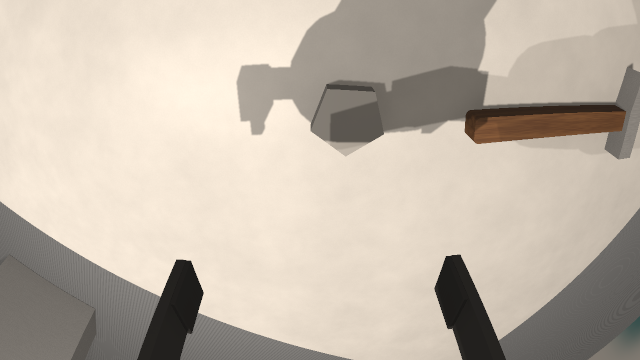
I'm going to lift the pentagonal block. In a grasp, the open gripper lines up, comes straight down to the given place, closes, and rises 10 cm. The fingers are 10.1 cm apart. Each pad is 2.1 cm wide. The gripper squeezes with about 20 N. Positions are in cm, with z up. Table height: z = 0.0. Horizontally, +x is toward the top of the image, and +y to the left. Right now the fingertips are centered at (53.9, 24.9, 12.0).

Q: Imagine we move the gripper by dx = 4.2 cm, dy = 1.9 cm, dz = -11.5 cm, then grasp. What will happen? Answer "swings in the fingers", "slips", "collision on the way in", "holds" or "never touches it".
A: collision on the way in

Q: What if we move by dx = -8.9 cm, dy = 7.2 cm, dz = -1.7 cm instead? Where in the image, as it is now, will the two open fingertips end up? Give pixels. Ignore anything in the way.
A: (145, 332) and (284, 346)

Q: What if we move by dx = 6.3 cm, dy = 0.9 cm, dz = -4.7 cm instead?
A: (183, 94) and (413, 88)

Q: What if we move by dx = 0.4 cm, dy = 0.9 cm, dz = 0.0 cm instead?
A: (176, 269) and (422, 267)
